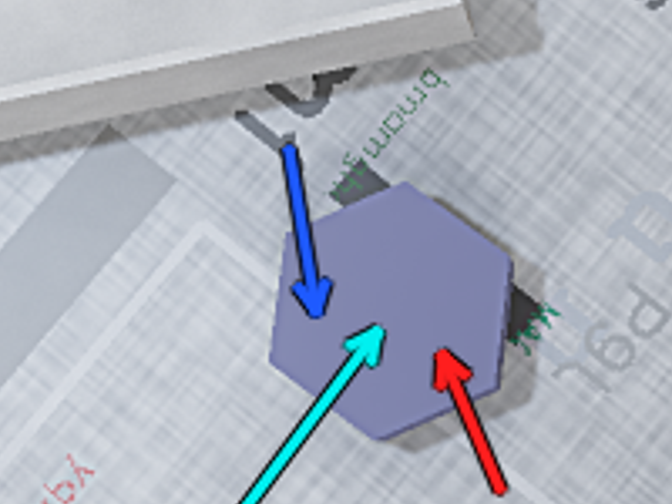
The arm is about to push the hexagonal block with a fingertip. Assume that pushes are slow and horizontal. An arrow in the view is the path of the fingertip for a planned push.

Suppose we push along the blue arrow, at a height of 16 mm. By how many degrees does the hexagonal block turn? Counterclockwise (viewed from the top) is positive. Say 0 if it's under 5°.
21
